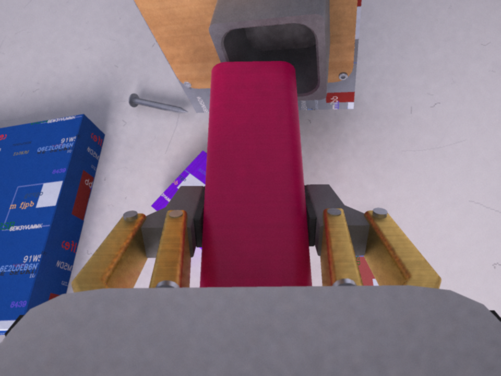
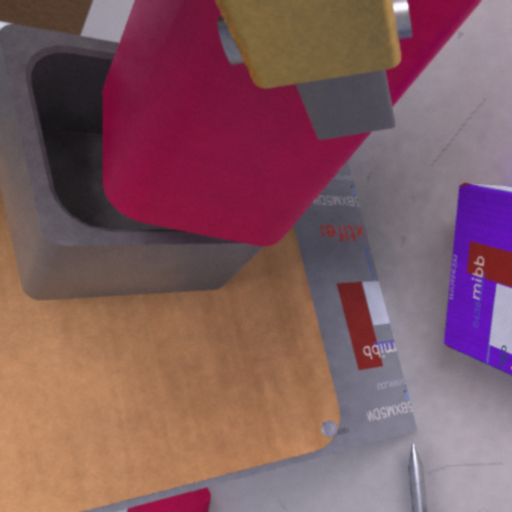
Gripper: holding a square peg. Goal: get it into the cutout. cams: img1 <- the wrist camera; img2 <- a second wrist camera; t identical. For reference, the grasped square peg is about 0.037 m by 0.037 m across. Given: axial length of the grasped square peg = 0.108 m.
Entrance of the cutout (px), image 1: (272, 65)
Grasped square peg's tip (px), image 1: (253, 91)
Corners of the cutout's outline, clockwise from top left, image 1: (218, 32), (314, 23), (318, 94), (241, 97)
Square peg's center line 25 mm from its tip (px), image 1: (254, 136)
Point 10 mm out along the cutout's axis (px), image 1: (269, 82)
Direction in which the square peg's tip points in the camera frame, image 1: [-0.01, -0.91, 0.40]
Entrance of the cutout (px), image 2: (150, 142)
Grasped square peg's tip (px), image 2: (199, 162)
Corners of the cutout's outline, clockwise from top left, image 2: (23, 42), (220, 74), (258, 227), (63, 227)
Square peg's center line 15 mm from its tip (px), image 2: (224, 119)
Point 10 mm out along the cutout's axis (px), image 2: (162, 120)
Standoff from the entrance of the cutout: 9 mm
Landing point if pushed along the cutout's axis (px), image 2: (186, 181)
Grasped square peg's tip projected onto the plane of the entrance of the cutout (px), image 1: (256, 76)
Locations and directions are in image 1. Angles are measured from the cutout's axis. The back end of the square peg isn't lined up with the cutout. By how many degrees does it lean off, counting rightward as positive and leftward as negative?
+9°
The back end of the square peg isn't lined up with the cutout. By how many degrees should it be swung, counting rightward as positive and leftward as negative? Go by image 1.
-9°
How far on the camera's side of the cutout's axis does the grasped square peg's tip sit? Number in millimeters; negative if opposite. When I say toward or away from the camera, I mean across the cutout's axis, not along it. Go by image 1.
-8
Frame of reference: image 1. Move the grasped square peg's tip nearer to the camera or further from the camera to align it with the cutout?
Nearer
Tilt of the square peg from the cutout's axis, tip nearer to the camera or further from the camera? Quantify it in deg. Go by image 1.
1° nearer
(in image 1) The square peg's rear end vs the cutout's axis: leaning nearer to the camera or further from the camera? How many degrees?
1° further
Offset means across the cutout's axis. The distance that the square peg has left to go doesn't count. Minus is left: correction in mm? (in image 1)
7 mm
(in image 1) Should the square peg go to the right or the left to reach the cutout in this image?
The right
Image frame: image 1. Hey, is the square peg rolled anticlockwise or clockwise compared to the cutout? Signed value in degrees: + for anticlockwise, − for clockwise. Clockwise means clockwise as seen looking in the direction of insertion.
-12
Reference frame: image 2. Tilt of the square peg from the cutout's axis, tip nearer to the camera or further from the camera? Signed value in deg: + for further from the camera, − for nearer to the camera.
-9
